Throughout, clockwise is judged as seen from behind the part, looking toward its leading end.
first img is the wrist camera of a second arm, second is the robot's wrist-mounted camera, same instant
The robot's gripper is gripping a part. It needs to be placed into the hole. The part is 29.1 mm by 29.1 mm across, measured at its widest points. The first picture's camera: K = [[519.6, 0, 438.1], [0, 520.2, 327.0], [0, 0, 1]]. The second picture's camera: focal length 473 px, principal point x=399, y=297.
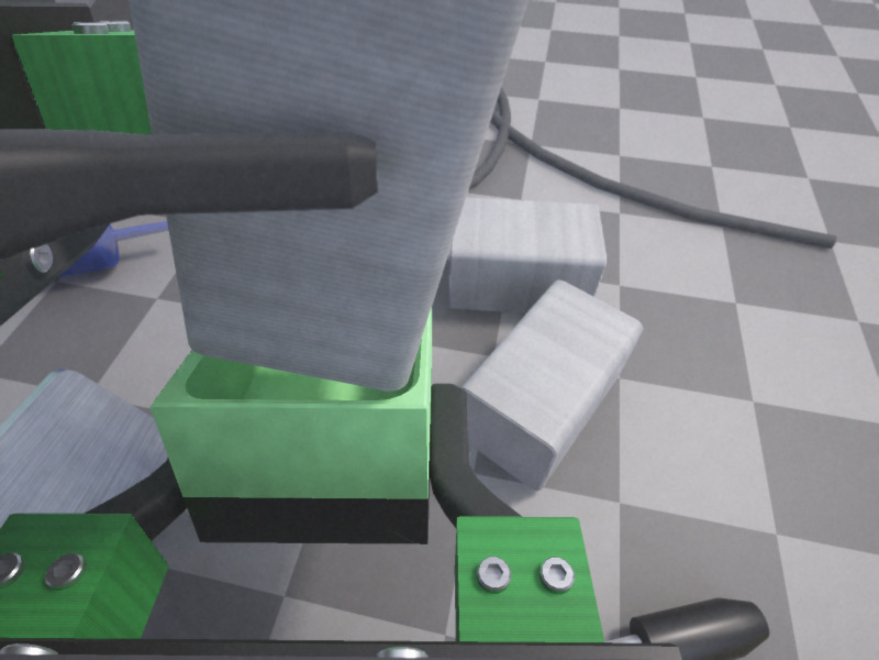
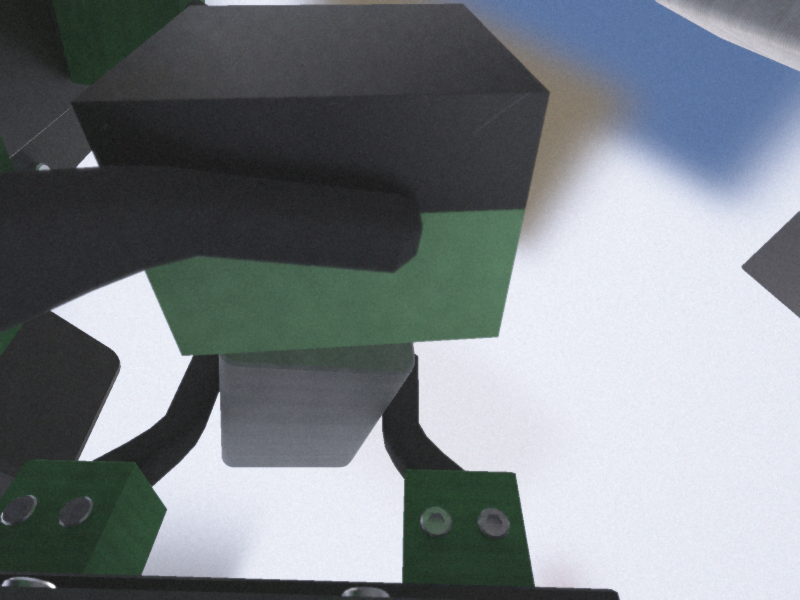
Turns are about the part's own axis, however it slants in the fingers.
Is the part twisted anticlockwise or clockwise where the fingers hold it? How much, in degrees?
Clockwise, 6°
